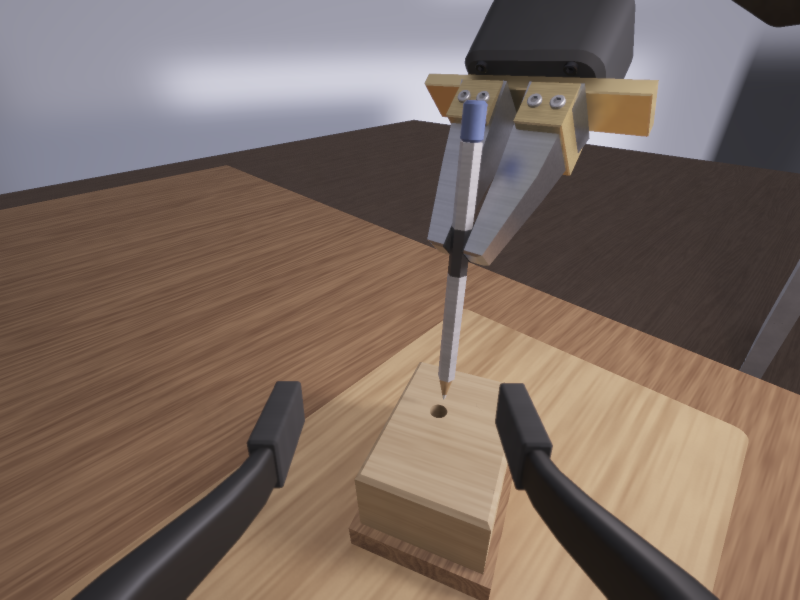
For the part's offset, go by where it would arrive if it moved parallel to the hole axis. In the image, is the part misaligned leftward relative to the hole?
No
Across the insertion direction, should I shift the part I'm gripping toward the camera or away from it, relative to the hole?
I should shift it toward the camera.
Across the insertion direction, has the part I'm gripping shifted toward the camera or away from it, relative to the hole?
It has shifted away from the camera.
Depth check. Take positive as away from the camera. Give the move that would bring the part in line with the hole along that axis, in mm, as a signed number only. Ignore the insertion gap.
-3.0
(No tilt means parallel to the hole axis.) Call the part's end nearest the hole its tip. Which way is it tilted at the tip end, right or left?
left
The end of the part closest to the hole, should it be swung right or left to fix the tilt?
It should be swung right.
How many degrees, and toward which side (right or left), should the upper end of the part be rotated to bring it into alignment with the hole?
3° to the left
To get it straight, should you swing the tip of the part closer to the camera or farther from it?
farther
